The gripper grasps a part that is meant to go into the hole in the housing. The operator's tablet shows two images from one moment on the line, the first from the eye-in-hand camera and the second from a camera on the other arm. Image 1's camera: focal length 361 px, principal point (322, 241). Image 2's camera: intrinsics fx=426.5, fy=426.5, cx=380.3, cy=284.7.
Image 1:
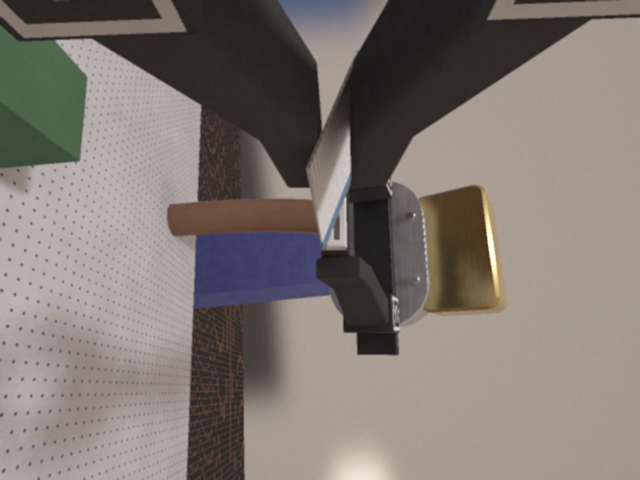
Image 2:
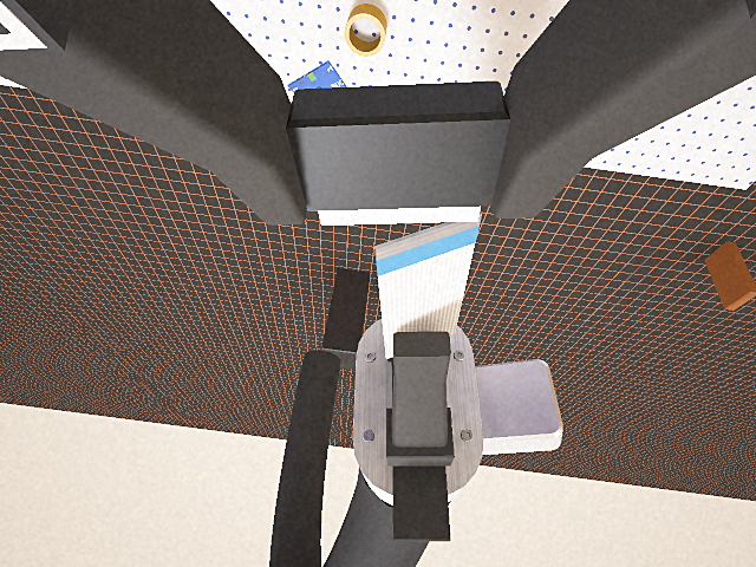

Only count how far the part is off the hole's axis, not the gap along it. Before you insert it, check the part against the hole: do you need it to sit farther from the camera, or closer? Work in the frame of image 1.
Farther
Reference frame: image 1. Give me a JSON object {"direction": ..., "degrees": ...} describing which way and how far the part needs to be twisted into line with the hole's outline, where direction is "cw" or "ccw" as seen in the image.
{"direction": "ccw", "degrees": 21}
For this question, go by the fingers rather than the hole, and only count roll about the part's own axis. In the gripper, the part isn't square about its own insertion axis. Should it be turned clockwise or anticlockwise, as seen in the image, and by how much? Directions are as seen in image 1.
anticlockwise, 21°
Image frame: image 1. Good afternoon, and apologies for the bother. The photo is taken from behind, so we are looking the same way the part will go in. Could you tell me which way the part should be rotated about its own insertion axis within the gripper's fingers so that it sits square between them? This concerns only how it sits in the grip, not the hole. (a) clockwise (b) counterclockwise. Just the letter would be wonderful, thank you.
b
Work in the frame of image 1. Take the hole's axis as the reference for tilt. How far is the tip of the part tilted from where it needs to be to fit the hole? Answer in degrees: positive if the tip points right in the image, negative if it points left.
+3°
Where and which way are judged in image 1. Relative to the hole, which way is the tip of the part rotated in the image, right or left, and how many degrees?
Right, 3 degrees
